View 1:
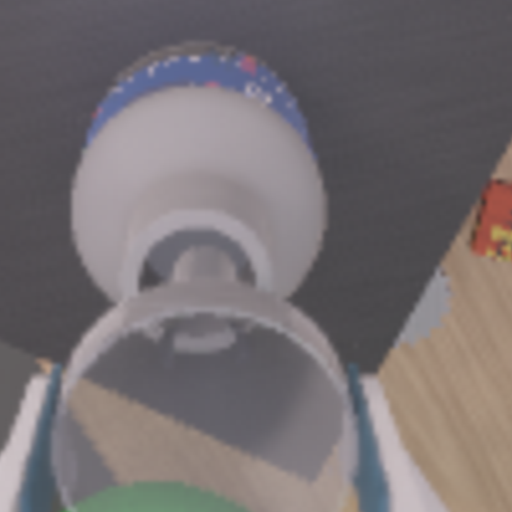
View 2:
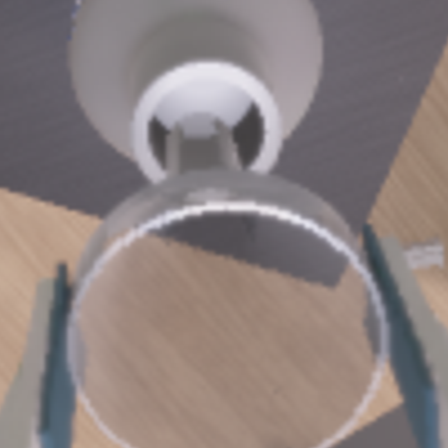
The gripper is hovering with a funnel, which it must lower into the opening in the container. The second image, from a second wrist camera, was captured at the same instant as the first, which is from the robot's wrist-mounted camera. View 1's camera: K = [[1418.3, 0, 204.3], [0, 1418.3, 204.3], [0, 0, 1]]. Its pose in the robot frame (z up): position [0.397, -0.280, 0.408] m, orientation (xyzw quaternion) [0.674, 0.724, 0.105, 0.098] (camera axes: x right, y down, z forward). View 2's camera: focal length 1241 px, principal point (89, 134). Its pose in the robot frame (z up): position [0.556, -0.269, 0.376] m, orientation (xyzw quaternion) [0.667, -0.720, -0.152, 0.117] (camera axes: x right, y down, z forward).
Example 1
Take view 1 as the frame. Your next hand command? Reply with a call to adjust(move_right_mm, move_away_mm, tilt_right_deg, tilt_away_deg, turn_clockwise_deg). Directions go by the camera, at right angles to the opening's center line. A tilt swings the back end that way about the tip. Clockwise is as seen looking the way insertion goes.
adjust(-1.2, 1.2, 0, 0, 0)
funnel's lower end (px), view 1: (204, 276)
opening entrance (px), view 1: (197, 282)
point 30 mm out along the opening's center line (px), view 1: (196, 350)
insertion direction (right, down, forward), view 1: [0.00, -0.28, 0.96]
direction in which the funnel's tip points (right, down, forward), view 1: [0.00, -0.29, 0.96]
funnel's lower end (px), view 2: (199, 141)
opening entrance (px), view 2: (206, 133)
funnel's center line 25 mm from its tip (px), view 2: (208, 204)
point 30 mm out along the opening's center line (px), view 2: (217, 210)
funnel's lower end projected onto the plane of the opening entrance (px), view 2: (199, 141)
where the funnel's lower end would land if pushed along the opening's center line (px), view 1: (204, 275)
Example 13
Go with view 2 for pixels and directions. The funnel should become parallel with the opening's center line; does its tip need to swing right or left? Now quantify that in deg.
0°
